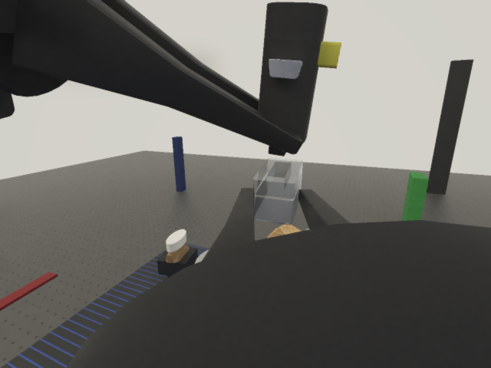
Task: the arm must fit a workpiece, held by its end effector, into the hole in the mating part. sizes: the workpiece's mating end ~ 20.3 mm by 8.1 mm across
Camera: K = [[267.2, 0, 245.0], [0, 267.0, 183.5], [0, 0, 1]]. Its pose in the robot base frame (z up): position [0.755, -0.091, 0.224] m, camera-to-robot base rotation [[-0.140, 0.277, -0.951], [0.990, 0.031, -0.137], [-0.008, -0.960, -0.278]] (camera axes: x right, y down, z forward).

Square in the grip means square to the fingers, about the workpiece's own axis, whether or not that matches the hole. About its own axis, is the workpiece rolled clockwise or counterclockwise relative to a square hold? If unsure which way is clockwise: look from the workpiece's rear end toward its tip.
clockwise
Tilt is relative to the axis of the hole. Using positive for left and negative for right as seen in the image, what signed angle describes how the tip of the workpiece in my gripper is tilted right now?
5°
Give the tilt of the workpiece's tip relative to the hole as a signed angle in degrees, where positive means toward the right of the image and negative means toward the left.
-5°
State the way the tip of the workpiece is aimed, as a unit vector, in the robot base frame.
[-0.16, -0.10, -0.98]
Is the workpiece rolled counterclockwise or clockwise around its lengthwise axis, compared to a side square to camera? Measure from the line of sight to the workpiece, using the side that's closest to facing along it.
clockwise
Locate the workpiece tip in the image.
[280, 149]
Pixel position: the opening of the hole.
[279, 169]
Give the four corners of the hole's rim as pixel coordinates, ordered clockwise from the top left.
[275, 161], [291, 162], [284, 177], [266, 176]
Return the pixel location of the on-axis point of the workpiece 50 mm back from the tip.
[294, 39]
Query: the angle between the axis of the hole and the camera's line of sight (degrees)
68 degrees
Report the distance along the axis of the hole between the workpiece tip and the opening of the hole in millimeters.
10.8 mm
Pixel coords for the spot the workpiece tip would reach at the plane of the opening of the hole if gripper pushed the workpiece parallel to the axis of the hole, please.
[279, 168]
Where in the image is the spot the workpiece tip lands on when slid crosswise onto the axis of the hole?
[280, 149]
